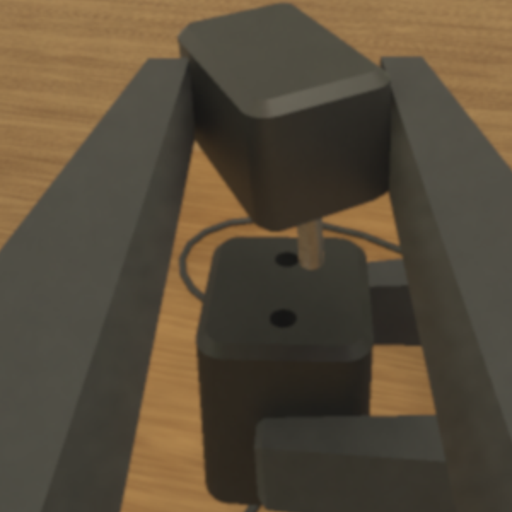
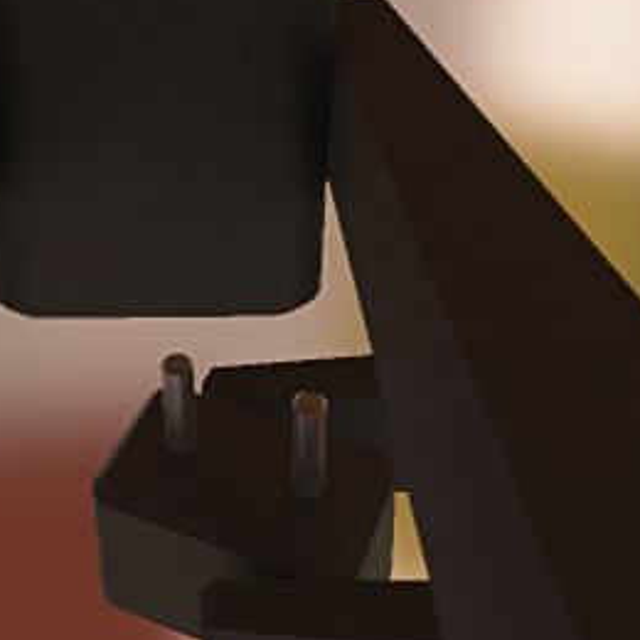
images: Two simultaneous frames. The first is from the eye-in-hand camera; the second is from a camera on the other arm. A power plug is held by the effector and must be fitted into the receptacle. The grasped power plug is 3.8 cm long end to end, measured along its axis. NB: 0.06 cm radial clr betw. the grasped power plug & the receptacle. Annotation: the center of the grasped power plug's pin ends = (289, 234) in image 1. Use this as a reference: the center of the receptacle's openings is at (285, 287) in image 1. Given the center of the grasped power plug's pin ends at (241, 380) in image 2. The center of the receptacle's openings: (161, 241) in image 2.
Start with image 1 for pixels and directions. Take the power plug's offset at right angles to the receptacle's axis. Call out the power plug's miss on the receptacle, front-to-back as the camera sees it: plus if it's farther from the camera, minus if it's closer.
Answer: -10.7 mm
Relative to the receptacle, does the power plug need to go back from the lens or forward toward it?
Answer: Back from the lens, 10.7 mm.
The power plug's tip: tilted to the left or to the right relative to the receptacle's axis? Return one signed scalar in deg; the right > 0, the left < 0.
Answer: 3
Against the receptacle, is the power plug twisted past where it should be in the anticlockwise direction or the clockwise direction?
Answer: anticlockwise
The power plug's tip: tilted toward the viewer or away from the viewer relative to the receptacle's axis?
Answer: Away
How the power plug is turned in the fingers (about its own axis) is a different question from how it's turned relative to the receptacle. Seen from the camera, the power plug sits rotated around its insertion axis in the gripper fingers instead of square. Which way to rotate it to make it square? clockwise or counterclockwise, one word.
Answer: clockwise
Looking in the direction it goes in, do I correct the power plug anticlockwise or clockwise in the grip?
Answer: clockwise
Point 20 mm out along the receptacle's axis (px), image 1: (284, 205)
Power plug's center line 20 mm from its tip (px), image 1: (282, 141)
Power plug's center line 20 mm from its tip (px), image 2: (244, 492)
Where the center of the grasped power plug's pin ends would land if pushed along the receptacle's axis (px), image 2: (245, 246)
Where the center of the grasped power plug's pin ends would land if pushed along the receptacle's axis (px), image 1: (289, 322)
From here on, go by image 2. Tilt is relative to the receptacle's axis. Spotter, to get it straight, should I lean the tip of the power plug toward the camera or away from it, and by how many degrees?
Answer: Away from the camera, 3°
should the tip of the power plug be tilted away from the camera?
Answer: yes
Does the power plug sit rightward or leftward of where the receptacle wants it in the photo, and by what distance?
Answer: Rightward, 10.7 mm
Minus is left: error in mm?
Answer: 10.7 mm
